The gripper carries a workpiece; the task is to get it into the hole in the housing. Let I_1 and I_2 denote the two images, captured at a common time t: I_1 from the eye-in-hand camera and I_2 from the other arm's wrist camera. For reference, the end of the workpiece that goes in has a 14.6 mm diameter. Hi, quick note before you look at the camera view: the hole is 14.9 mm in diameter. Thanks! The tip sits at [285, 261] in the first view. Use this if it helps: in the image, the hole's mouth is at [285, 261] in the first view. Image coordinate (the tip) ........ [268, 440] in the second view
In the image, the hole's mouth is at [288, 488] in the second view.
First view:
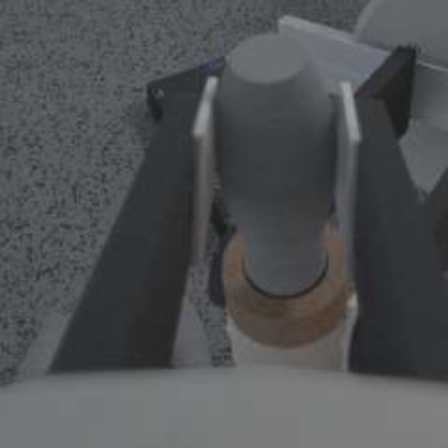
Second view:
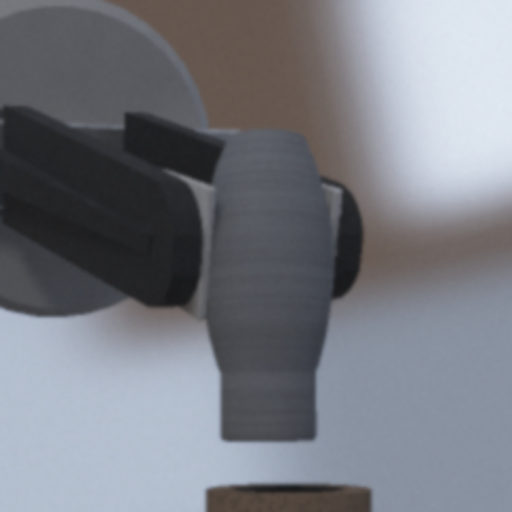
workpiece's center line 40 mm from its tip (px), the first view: [271, 86]
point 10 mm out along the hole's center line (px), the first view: [282, 224]
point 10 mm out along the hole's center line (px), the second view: [288, 419]
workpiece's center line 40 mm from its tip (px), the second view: [266, 177]
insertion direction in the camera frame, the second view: [0.00, 1.00, -0.08]
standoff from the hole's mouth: 0.0068 m
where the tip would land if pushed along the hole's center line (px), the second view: [268, 486]
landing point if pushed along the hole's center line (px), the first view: [287, 286]

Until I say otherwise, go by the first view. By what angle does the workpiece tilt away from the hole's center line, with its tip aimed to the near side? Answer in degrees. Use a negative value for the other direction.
0

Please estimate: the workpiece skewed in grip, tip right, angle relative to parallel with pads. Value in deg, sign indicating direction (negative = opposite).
+5

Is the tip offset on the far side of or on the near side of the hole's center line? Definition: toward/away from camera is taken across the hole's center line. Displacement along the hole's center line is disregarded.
near side

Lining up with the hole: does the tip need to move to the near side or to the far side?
far side

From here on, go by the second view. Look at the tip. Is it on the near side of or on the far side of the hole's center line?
far side

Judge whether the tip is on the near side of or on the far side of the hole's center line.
far side
